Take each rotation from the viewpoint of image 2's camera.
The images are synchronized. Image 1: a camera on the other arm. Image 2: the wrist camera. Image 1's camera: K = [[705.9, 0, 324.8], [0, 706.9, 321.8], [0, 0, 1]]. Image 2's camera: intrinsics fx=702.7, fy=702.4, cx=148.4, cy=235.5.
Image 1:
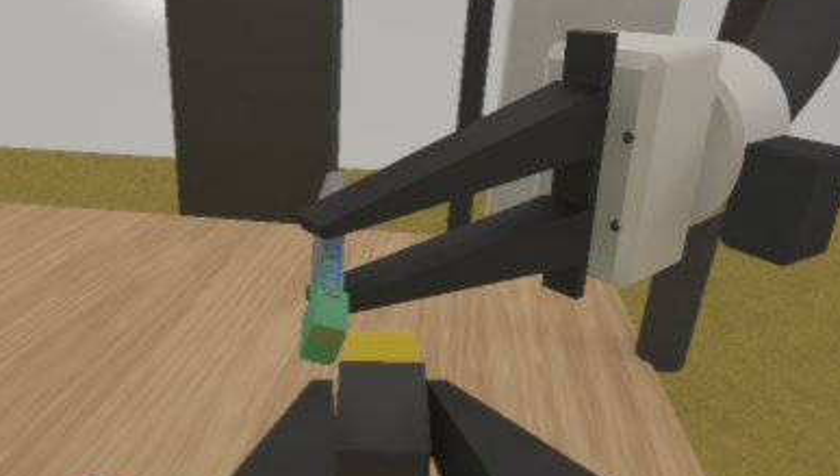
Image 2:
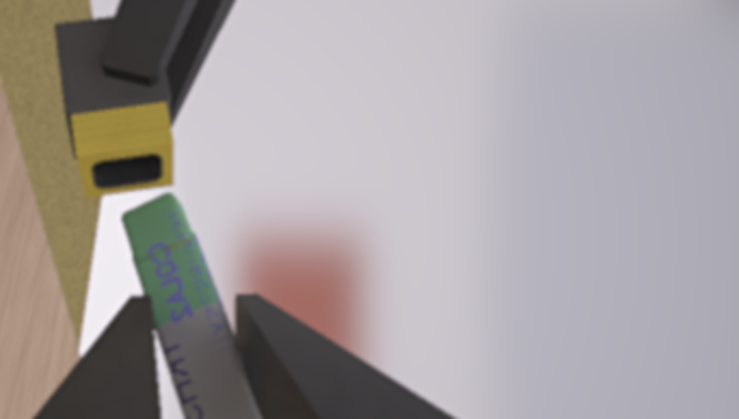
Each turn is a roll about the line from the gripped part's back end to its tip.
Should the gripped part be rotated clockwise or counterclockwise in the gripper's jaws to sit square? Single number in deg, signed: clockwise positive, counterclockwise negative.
21

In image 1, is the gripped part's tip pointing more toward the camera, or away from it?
toward

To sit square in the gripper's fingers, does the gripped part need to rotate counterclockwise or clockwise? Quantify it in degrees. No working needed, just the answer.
clockwise, 21°
